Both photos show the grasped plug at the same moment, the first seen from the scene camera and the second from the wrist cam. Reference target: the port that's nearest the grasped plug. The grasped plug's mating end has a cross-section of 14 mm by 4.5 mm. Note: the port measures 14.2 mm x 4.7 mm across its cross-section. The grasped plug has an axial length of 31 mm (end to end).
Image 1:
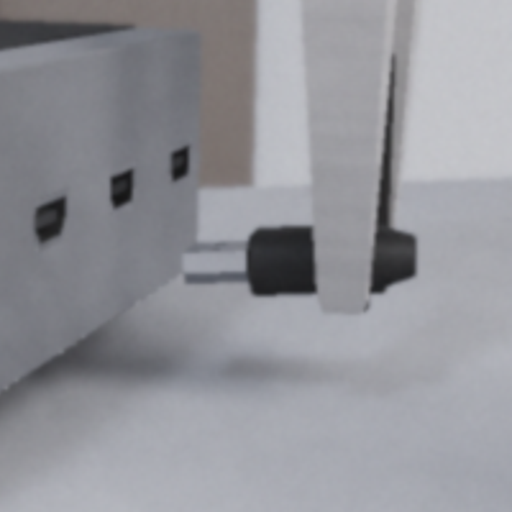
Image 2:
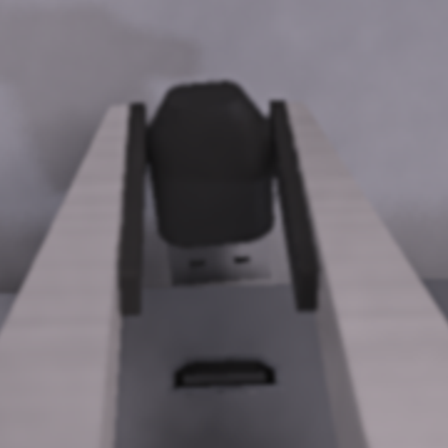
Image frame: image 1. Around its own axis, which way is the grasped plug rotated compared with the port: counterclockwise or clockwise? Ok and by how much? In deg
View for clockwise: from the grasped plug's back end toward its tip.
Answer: 1 deg clockwise

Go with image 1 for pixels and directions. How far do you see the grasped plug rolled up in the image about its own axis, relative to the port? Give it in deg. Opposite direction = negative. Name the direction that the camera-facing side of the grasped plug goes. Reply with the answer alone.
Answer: +1

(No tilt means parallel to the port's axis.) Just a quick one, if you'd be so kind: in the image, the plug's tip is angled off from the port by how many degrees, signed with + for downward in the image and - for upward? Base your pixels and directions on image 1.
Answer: +5°

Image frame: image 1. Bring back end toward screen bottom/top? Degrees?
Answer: Toward screen bottom, 5°

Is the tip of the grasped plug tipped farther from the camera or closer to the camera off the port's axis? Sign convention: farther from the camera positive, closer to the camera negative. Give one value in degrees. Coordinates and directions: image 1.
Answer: -4

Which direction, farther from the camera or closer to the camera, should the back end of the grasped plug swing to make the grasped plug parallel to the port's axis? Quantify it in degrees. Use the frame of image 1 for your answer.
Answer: 4 deg closer
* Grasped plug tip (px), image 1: (188, 263)
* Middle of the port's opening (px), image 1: (122, 189)
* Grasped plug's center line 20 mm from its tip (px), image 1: (333, 258)
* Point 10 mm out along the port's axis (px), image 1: (193, 192)
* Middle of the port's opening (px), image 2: (224, 373)
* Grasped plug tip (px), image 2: (220, 271)
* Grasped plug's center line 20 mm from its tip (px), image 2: (210, 163)
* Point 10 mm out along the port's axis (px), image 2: (224, 319)
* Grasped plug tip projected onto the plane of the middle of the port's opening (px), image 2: (220, 321)
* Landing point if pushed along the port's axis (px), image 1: (121, 260)

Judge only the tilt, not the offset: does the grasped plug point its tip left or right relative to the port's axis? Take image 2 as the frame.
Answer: Right

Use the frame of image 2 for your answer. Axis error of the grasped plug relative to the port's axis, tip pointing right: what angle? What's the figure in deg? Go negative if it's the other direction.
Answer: +4
